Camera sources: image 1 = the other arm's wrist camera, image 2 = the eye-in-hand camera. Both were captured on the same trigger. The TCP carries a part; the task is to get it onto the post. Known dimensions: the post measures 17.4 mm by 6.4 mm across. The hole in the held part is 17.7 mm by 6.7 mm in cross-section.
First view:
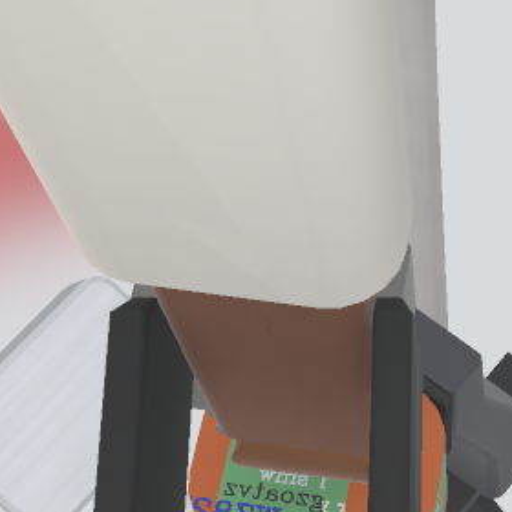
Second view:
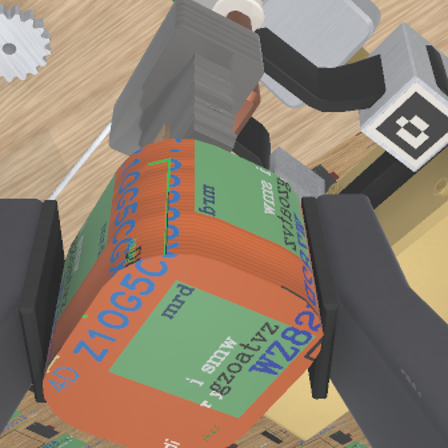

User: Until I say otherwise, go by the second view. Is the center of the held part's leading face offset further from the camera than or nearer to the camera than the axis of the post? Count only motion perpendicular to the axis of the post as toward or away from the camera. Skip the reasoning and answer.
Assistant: Nearer
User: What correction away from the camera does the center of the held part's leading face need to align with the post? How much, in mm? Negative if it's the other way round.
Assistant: 15
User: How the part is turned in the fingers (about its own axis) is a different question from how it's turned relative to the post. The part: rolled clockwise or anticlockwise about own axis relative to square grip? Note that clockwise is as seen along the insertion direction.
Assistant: Clockwise
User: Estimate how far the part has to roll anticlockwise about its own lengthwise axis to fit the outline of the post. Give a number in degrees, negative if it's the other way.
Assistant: 0
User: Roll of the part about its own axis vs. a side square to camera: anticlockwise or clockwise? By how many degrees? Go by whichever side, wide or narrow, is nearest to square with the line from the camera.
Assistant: 28° clockwise
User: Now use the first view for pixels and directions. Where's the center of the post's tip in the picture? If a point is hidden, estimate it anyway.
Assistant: x=307, y=424
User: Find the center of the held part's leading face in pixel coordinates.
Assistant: x=267, y=294
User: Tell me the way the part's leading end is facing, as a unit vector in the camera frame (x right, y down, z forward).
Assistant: [0.02, -0.39, -0.92]
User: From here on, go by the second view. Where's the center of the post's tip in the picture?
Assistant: x=230, y=125
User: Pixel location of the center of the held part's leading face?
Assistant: x=184, y=73
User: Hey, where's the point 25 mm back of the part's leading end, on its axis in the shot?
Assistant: x=183, y=144
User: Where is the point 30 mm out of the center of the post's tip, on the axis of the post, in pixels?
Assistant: x=236, y=215
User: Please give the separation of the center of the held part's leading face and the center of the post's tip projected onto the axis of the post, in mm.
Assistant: 3
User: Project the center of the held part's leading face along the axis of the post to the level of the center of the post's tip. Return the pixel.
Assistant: x=184, y=66
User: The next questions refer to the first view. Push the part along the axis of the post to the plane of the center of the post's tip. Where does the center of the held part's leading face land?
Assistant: x=263, y=282
